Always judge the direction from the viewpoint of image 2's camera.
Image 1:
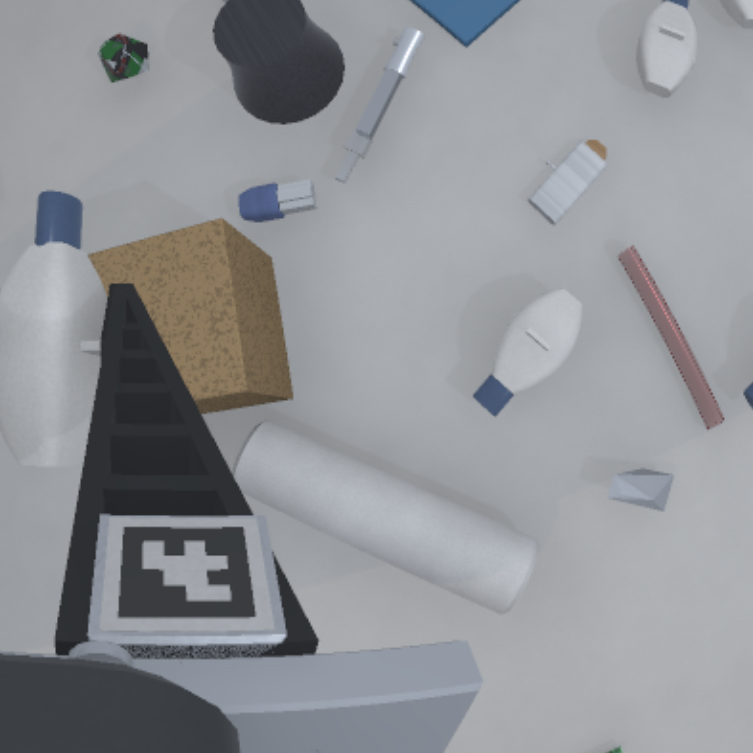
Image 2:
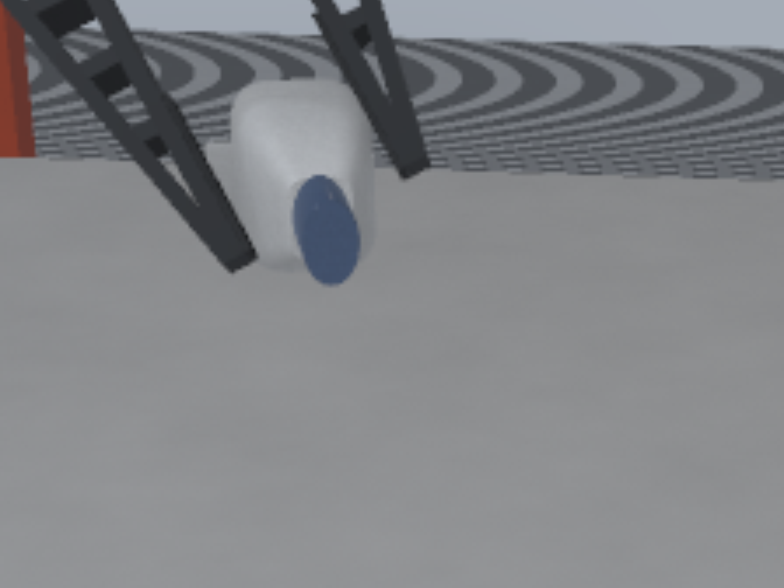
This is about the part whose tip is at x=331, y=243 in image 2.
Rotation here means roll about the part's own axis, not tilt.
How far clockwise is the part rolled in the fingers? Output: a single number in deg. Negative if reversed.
26

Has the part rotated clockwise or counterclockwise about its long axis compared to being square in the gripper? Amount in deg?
Clockwise, 26°

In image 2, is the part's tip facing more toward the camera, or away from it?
Toward
